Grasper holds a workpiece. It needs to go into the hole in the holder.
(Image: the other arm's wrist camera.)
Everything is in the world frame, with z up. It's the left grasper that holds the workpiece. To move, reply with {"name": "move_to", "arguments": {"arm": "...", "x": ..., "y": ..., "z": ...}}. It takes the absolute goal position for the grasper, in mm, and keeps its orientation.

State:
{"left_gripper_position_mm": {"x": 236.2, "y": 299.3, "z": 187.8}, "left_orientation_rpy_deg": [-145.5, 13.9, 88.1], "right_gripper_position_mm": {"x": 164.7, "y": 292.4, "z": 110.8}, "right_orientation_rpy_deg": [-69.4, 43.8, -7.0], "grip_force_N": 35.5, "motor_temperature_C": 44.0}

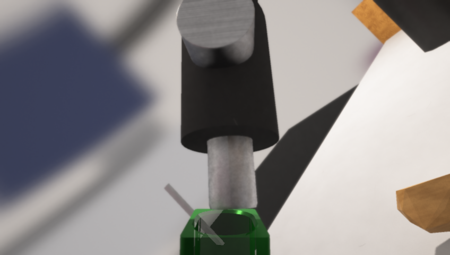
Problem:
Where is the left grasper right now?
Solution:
{"x": 236.2, "y": 299.3, "z": 187.8}
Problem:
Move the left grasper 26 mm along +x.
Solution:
{"name": "move_to", "arguments": {"arm": "left", "x": 262.2, "y": 299.3, "z": 187.8}}
